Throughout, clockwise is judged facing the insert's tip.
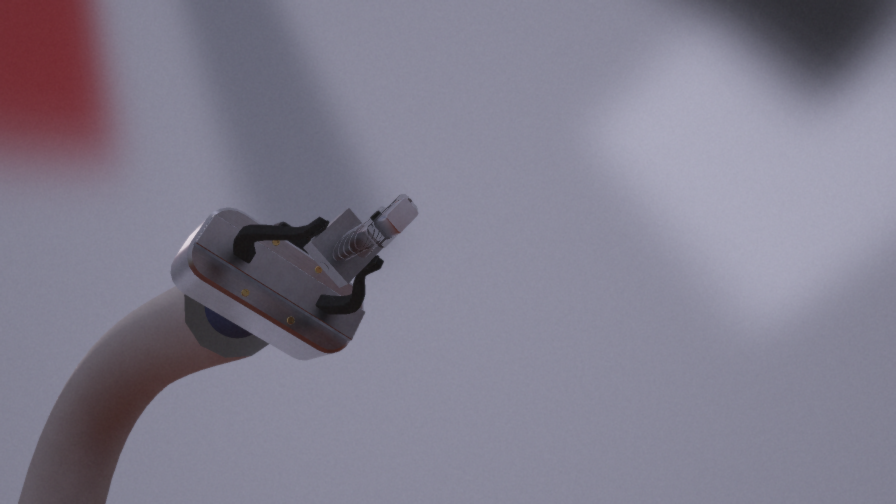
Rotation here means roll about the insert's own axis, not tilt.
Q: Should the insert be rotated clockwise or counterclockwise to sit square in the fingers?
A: Counterclockwise
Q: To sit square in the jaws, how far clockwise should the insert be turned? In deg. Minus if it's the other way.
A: -16
